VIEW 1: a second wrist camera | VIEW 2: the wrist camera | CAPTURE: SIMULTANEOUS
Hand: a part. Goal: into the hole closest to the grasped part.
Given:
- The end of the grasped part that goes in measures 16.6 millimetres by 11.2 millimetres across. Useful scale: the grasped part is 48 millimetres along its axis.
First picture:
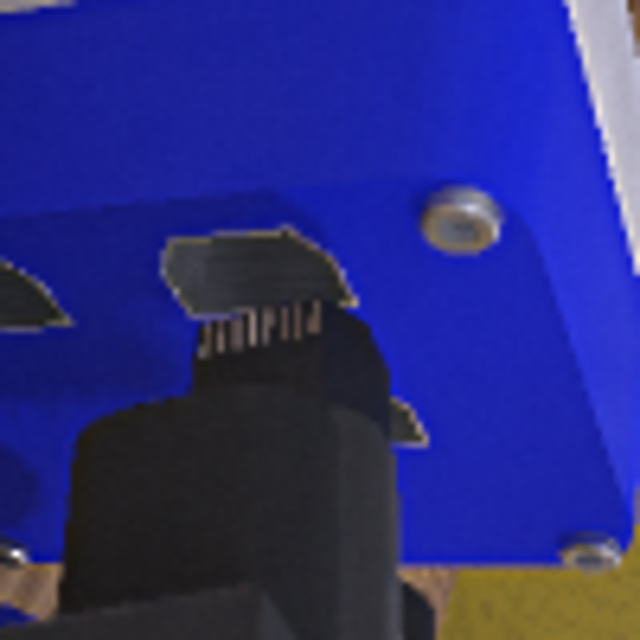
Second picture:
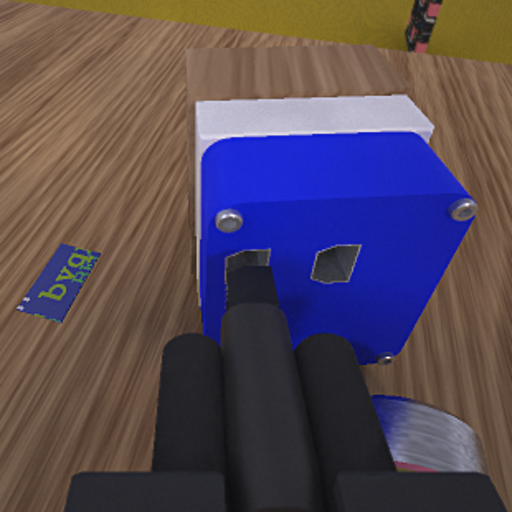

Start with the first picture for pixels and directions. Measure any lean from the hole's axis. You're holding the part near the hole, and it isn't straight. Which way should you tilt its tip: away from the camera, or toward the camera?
toward

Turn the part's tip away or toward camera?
toward

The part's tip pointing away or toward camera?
away

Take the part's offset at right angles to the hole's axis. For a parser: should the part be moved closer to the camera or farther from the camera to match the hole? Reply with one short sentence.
It should be moved farther from the camera.

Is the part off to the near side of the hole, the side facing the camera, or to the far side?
near

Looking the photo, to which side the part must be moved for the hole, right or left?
Left

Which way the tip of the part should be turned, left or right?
It should be turned to the right.

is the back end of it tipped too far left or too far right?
right
